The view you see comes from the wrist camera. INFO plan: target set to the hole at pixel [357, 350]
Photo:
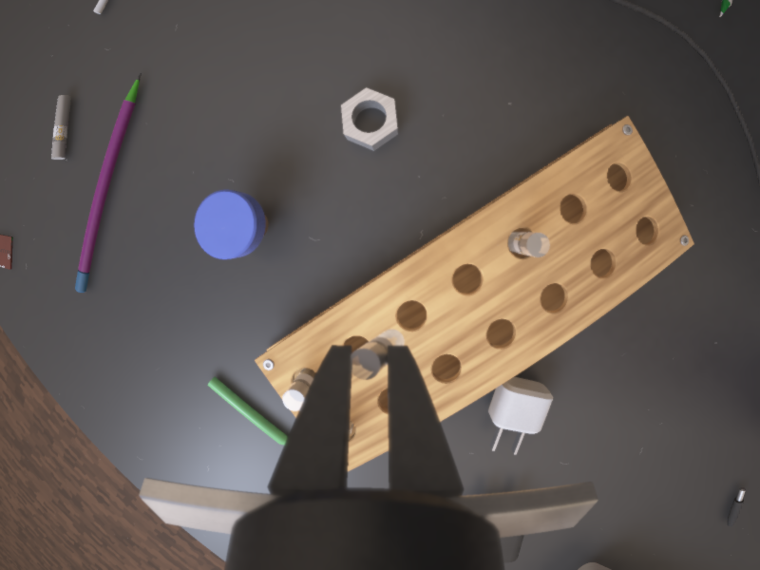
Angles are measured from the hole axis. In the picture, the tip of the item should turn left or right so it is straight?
left
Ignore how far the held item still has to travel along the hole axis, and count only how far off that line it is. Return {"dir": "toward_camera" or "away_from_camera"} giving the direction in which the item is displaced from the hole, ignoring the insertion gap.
{"dir": "toward_camera"}
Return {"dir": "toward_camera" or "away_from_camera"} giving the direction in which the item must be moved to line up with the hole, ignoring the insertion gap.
{"dir": "away_from_camera"}
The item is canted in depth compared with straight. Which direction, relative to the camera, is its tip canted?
Away from the camera
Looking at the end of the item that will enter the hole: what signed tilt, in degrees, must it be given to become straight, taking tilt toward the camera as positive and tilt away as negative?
2°
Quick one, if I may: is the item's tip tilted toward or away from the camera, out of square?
Away
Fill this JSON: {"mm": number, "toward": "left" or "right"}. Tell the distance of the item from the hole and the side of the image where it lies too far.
{"mm": 13, "toward": "right"}
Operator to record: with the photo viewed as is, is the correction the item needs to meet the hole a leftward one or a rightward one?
Leftward
